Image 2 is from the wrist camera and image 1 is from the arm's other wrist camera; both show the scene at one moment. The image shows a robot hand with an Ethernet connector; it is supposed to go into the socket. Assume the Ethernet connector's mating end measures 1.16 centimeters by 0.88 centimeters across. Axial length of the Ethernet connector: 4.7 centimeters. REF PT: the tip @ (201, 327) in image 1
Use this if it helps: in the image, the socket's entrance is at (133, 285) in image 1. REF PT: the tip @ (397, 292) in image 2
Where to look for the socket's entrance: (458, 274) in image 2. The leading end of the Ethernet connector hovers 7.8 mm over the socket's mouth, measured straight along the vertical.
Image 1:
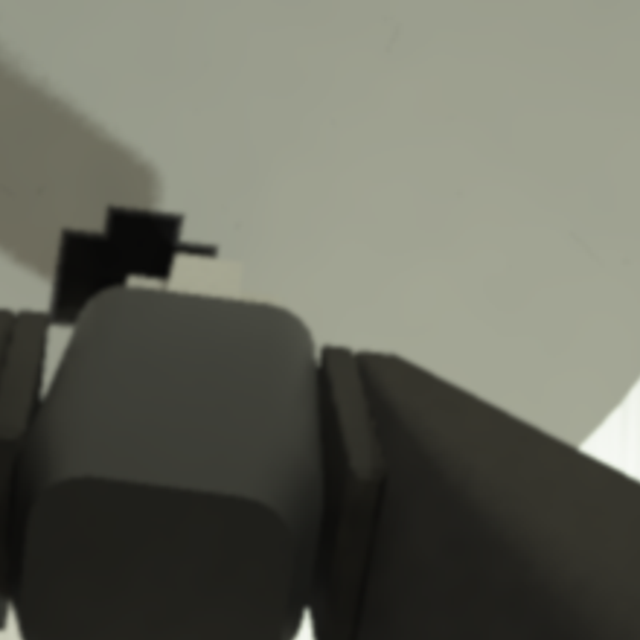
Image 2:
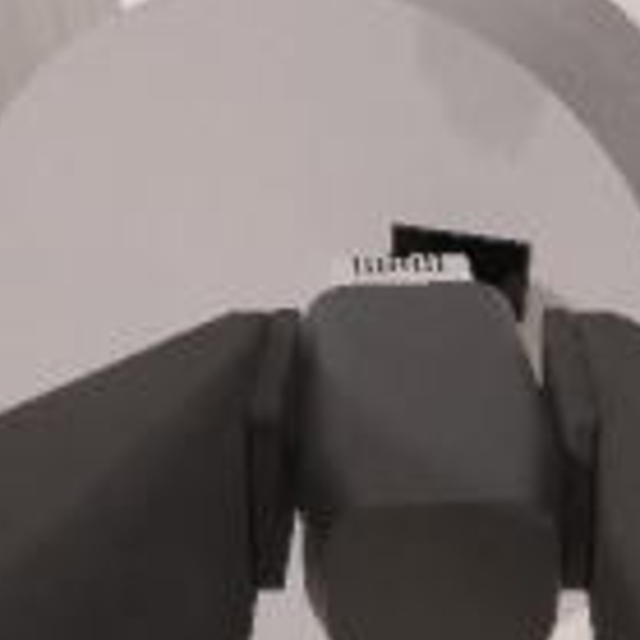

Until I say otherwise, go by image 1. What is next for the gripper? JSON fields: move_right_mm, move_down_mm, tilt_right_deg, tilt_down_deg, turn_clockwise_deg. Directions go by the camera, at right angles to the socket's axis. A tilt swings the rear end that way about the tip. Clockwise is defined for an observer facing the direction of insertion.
{"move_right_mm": -3.4, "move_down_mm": -1.3, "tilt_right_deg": 19, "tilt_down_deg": 2, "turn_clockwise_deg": 4}
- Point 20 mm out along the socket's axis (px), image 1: (202, 366)
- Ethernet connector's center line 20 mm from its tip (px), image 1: (185, 413)
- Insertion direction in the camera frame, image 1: [-0.26, -0.35, 0.90]
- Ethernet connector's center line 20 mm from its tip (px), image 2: (412, 391)
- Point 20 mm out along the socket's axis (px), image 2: (398, 362)
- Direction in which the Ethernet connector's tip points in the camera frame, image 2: [-0.07, -0.42, 0.91]
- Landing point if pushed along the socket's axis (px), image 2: (420, 261)
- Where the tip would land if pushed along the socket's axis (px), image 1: (174, 297)
